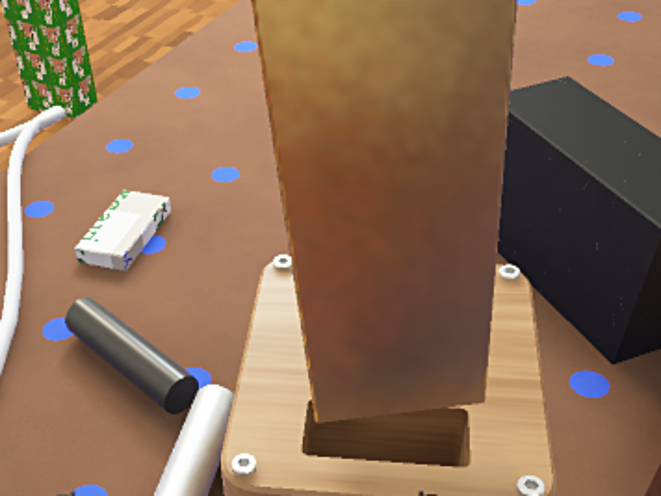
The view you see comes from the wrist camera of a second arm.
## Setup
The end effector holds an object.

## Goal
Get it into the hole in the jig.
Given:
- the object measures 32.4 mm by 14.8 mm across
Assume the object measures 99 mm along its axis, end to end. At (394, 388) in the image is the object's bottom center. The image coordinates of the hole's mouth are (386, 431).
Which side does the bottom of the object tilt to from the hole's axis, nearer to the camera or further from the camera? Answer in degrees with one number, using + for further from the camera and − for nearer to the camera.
2
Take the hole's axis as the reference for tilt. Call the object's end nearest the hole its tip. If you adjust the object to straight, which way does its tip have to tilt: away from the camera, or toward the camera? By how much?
Toward the camera, 2 degrees
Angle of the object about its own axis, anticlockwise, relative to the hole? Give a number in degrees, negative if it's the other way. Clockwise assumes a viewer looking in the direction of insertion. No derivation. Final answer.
9
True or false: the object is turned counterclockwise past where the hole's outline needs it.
True
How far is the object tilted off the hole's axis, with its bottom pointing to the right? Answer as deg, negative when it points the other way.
6
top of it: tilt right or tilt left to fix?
right
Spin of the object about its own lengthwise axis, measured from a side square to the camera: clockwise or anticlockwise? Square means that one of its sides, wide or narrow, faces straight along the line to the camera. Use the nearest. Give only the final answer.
anticlockwise
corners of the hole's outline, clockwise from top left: (308, 398), (468, 408), (470, 468), (300, 455)
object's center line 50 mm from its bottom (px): (385, 162)
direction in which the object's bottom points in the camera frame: [0.16, 0.64, 0.75]
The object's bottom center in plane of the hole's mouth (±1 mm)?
no
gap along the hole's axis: 13 mm
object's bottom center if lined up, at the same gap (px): (390, 388)
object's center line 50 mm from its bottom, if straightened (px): (421, 155)
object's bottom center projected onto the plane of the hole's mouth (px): (389, 431)
